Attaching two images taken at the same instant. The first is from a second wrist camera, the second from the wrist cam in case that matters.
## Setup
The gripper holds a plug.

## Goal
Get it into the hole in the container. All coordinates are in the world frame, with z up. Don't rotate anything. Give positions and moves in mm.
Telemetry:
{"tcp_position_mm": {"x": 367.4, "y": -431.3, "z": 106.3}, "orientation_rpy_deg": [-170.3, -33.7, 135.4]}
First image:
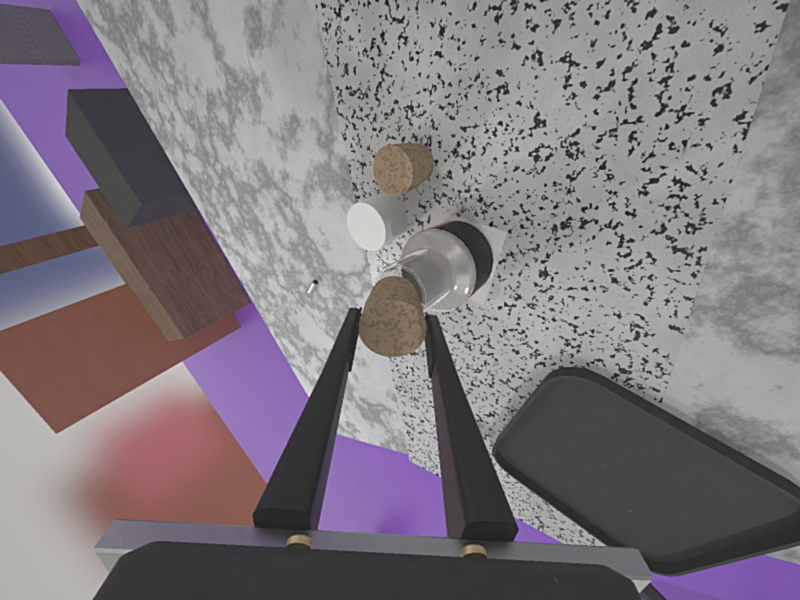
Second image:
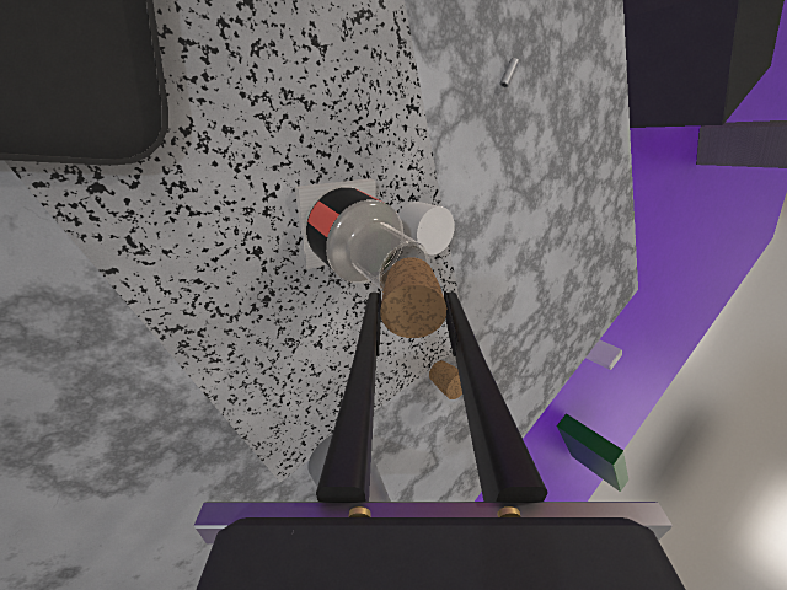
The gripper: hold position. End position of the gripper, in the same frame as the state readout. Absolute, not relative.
{"x": 367.4, "y": -431.3, "z": 106.3}
